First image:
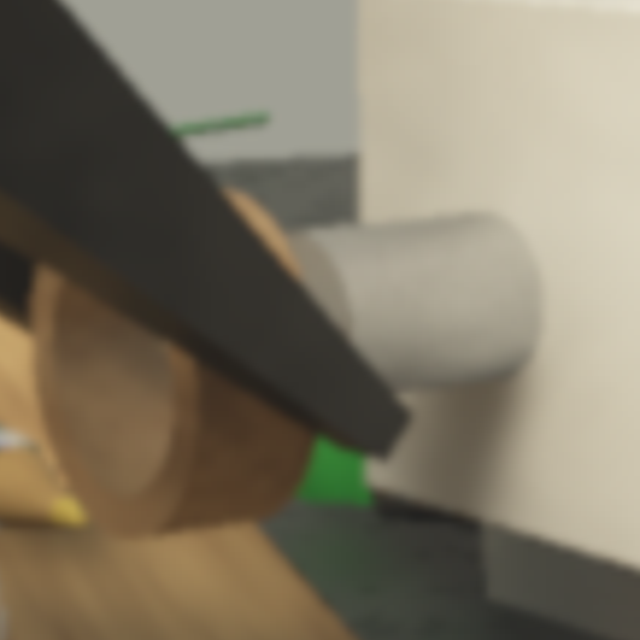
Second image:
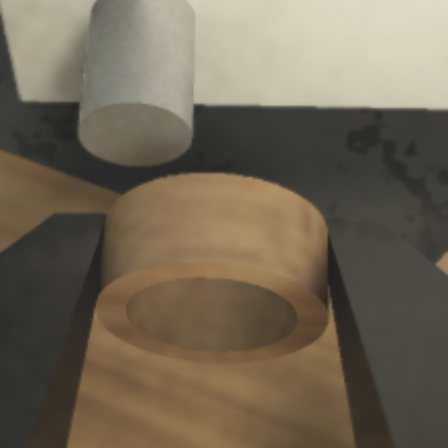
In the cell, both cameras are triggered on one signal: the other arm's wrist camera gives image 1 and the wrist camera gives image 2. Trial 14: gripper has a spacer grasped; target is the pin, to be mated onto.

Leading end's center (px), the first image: (234, 354)
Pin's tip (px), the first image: (302, 319)
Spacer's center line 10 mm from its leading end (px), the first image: (125, 369)
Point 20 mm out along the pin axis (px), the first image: (99, 346)
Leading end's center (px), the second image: (216, 230)
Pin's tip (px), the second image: (135, 135)
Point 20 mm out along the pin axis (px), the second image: (125, 275)
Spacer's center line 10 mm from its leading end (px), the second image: (212, 305)
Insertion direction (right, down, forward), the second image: [0.02, -0.79, 0.61]
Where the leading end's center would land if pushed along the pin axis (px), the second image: (217, 136)
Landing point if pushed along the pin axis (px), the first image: (375, 335)
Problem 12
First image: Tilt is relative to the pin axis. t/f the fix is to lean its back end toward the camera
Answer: true
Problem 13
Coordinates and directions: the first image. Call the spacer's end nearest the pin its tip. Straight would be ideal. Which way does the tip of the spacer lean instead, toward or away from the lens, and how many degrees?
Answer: Toward the lens, 1.9°
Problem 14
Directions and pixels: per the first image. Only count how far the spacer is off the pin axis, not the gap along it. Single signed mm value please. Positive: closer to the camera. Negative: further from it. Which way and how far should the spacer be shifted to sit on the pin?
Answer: -10.5
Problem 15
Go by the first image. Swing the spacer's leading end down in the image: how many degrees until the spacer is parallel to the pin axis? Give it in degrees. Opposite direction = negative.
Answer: -0.2
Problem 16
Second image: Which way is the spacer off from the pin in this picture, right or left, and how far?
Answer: Right, 10.8 mm
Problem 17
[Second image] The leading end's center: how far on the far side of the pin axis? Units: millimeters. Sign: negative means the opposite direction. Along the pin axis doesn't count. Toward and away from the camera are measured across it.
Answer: -0.6
